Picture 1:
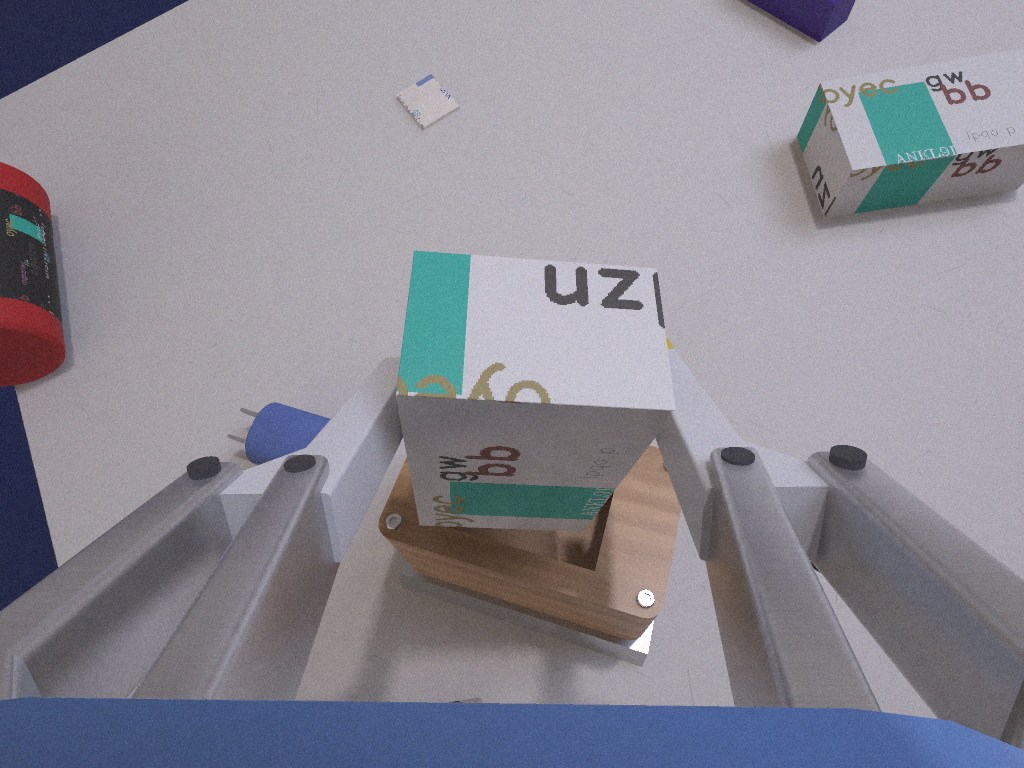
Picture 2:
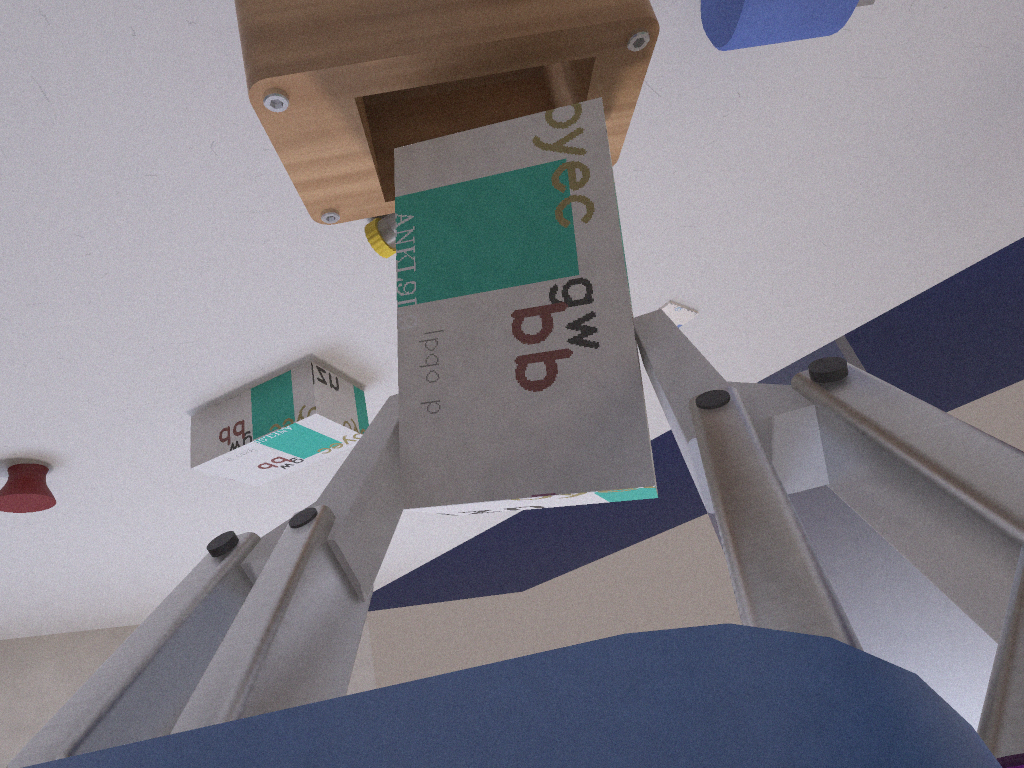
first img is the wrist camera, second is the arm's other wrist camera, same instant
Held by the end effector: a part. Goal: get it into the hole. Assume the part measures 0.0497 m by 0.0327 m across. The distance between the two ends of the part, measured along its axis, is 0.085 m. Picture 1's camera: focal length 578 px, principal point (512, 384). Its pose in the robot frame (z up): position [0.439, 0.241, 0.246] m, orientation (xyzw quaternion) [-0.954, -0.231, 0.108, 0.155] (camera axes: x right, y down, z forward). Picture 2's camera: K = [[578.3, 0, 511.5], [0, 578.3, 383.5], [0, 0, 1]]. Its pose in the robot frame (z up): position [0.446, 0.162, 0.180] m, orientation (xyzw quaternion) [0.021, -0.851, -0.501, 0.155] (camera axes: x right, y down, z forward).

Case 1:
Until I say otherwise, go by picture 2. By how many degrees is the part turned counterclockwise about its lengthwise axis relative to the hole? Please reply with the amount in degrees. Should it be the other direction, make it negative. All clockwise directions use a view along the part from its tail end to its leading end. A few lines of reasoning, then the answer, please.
Across its leading end, its midline runs from (421, 186) to (608, 144)
Matched to the hole, that would run from (413, 169) to (607, 162)
So it's rolled about 17° counterclockwise
Answer: 17

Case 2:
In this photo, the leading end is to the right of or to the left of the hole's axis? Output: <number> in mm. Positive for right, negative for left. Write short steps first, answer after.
Leading end at (511, 166), hole at (479, 137)
Gap along the axis ≈ 13.2 mm
Pushed straight in, it lands at (499, 124)
Its miss has a component of 23.0 px right
Scale that way ≈ 3.8 px/mm
Offset = 23.0 / 3.8 = 6.1 mm
Answer: 6.1

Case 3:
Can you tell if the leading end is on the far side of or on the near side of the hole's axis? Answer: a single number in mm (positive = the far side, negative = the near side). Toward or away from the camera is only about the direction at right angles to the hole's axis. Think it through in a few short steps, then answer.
Picture 2: leading end at (511, 166), hole at (479, 137)
Picture 1: leading end at (503, 477), hole at (525, 487)
Let g be the gap along the axis, d the offset away from picture 2's camera, and s the offset to the right in picture 2
s ≈ 6.1 mm
In picture 2 it looks 8.7 mm out along the axis: 0.78 g + 0.62 d - 0.01 s = 8.7
In picture 1 it looks 4.1 mm out along the axis: 0.36 g + 0.9 d + 0.23 s = 4.1
Solving: g = 13.0 mm, d = -2.2 mm
Answer: -2.2
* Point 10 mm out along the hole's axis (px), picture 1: (523, 475)
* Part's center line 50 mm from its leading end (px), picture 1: (519, 407)
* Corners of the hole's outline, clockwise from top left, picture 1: (466, 415), (622, 455), (594, 571), (424, 520)
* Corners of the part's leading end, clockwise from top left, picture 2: (394, 148), (601, 96), (614, 182), (443, 218)
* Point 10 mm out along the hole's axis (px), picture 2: (487, 168)
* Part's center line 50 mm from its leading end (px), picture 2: (526, 350)
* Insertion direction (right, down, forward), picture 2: [-0.24, -0.93, 0.27]
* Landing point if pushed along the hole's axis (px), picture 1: (506, 492)
